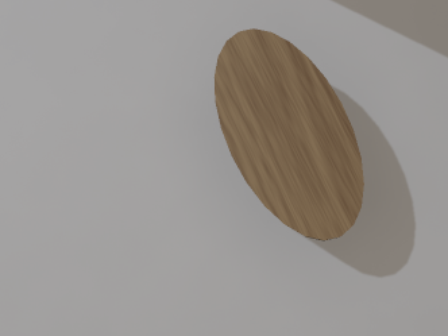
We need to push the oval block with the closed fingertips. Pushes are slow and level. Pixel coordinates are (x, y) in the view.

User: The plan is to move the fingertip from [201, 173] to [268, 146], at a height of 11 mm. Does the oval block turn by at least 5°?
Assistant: No
